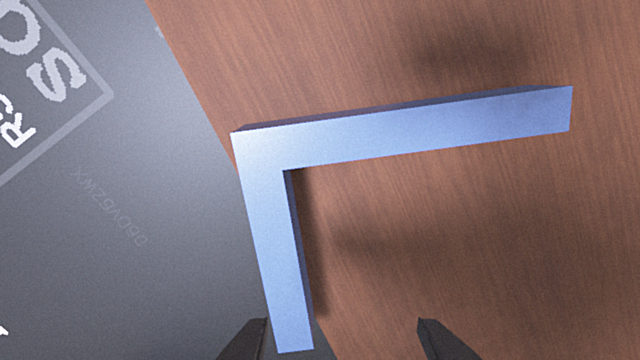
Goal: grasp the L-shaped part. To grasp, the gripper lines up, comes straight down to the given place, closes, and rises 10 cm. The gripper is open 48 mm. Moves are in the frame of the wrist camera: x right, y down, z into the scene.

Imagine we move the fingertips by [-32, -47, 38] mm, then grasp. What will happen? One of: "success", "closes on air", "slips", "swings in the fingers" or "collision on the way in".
success

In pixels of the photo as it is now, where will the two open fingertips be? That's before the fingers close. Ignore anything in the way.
[209, 178] and [318, 180]
